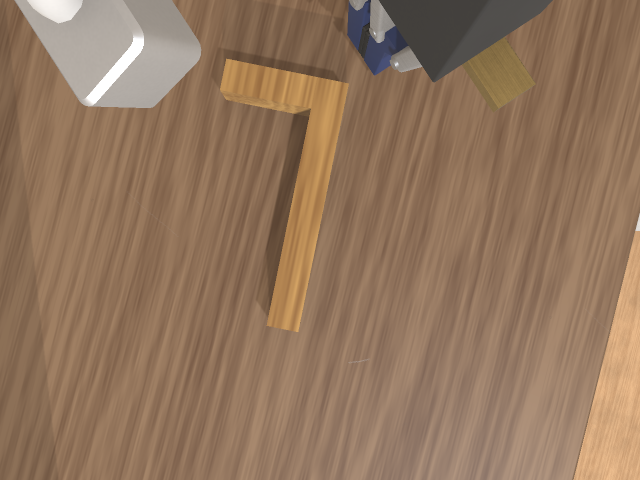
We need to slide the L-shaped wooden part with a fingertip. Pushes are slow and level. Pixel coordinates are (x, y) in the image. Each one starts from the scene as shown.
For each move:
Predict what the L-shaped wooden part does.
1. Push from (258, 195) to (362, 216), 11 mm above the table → It slides, and turns counterclockwise by about 40° (seen from above).
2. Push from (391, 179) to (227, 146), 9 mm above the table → It slides, and turns counterclockwise by about 45° (seen from above).
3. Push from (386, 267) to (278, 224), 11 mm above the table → It slides, and turns clockwise by about 30° (seen from above).
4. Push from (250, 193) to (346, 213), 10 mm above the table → It slides, and turns counterclockwise by about 35° (seen from above).
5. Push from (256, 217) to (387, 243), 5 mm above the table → It slides, and turns counterclockwise by about 50° (seen from above).
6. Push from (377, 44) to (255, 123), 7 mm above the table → It slides, and turns counterclockwise by about 25° (seen from above).
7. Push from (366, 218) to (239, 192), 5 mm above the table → It slides, and turns clockwise by about 45° (seen from above).
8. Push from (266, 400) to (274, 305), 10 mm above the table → It slides along with almost no turn.
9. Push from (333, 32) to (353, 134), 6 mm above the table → It slides, and turns clockwise by about 20° (seen from above).
